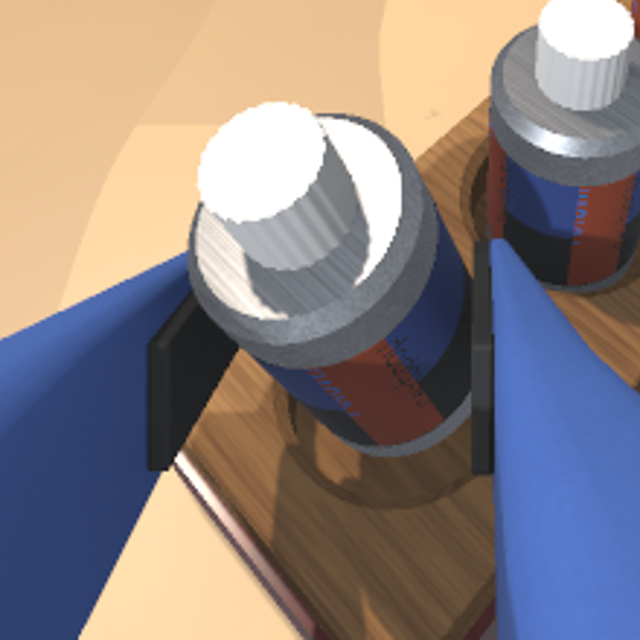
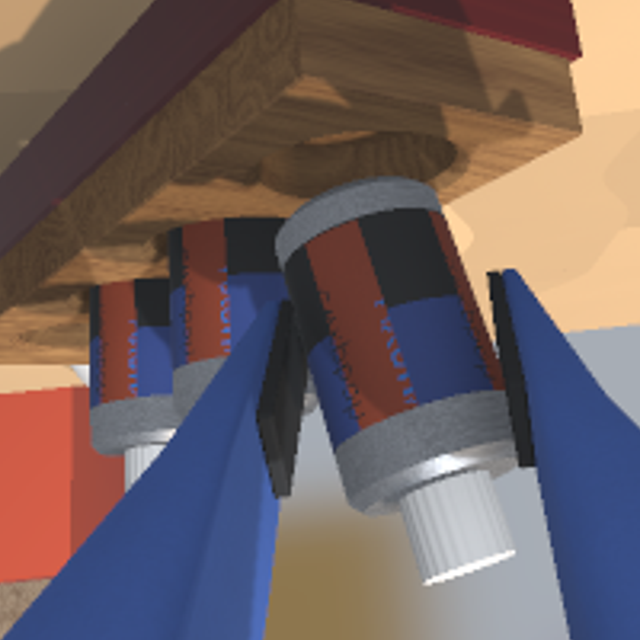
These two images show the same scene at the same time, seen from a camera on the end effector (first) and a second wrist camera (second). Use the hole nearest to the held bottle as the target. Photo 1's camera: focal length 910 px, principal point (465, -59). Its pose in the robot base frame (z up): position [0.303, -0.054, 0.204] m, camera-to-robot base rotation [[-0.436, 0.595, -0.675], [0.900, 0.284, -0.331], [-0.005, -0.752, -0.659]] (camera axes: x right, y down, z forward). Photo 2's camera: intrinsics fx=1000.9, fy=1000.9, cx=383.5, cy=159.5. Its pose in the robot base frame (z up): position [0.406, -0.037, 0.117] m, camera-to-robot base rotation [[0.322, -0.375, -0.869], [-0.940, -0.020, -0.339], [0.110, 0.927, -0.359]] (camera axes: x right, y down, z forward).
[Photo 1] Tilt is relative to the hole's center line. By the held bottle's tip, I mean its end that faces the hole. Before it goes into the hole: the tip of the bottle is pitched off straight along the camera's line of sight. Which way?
Away from the lens
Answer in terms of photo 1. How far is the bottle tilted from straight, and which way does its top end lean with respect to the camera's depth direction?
2.8 degrees, top end toward the camera
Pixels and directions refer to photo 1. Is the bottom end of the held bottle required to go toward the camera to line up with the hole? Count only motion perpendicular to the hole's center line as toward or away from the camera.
No
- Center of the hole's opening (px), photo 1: (397, 370)
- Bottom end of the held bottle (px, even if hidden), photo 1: (402, 355)
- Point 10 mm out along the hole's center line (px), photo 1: (394, 341)
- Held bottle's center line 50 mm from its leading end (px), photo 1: (292, 203)
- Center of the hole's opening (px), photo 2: (357, 175)
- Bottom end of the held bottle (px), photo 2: (354, 214)
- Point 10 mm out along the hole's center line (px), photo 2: (363, 229)
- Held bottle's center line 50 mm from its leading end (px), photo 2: (447, 499)
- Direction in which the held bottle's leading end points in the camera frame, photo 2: [-0.30, -0.85, 0.44]
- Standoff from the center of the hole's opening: 7.3 mm
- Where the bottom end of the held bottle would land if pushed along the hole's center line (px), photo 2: (350, 175)
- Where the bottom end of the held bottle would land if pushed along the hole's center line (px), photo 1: (405, 375)
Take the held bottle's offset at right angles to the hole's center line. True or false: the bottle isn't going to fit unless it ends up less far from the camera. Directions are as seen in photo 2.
False
